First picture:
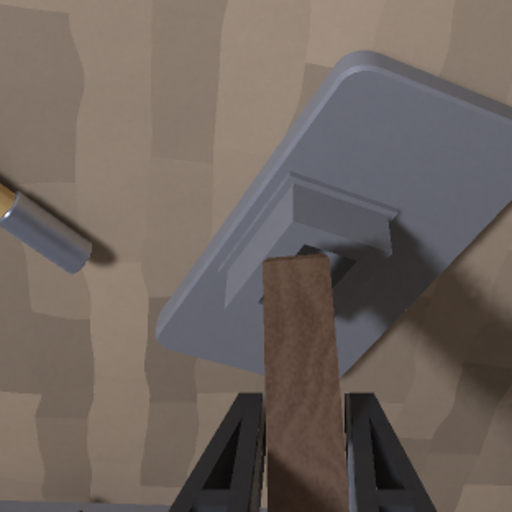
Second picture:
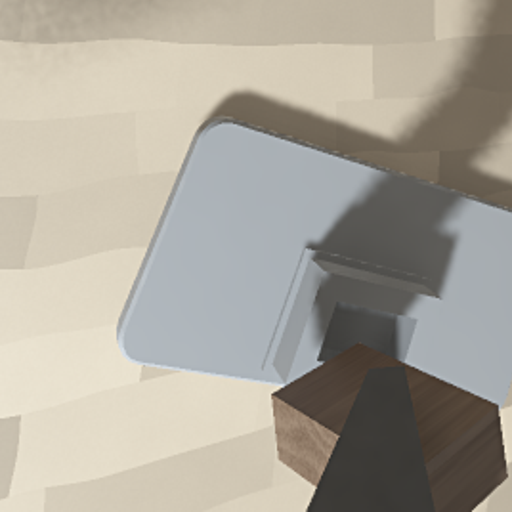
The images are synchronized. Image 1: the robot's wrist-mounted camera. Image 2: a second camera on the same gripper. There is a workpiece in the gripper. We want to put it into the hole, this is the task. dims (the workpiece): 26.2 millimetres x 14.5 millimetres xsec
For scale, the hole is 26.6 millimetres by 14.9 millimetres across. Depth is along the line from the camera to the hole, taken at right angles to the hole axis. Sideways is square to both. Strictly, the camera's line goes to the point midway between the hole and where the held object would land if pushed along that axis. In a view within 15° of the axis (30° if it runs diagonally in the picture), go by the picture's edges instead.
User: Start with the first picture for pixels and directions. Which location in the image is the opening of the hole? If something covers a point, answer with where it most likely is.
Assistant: (306, 282)
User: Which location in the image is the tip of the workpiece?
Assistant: (296, 275)
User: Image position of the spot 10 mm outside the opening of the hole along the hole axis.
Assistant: (306, 321)
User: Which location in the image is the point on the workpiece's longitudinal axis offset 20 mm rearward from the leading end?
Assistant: (301, 376)
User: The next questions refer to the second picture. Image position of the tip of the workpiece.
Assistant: (317, 396)
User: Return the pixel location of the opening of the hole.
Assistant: (369, 339)
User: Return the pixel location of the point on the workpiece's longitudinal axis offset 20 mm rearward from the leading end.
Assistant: (371, 426)
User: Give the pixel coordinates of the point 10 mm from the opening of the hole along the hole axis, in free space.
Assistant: (386, 356)
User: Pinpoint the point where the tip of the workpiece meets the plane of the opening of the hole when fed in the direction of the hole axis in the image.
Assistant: (302, 374)
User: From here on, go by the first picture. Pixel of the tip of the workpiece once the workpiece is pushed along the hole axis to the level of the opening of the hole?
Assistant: (296, 233)
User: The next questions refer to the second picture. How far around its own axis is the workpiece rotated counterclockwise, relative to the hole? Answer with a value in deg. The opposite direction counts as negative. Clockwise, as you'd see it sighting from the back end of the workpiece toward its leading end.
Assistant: +28
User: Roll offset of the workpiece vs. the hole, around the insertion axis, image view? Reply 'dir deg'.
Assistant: ccw 28
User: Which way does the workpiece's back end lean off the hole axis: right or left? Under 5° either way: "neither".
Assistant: Right
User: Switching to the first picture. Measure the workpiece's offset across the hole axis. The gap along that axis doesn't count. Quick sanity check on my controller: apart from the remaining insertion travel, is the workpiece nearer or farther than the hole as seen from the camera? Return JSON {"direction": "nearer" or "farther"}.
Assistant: {"direction": "nearer"}
